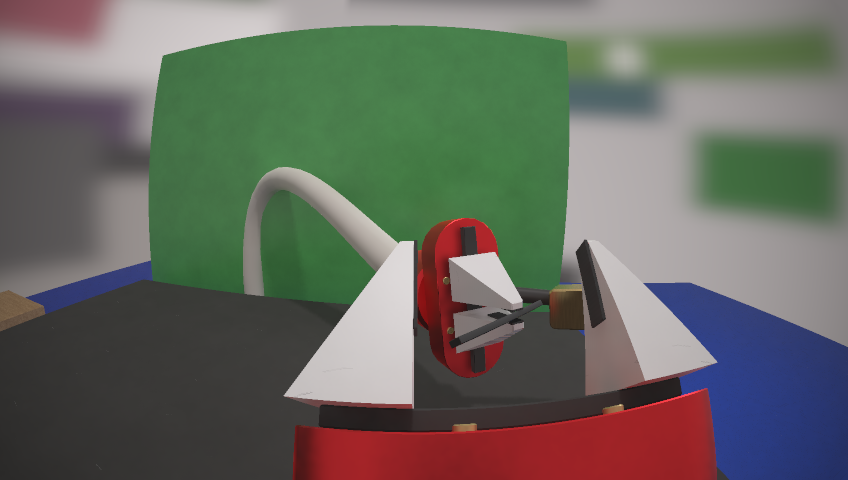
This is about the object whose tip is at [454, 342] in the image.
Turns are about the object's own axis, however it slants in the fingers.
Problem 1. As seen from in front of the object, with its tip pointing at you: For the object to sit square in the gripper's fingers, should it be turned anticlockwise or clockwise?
Clockwise
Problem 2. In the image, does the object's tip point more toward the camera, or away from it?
Toward
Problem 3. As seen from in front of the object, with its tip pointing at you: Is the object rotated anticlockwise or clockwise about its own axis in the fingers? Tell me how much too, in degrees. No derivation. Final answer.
Anticlockwise, 29°
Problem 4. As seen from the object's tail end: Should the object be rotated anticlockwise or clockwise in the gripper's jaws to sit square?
Anticlockwise
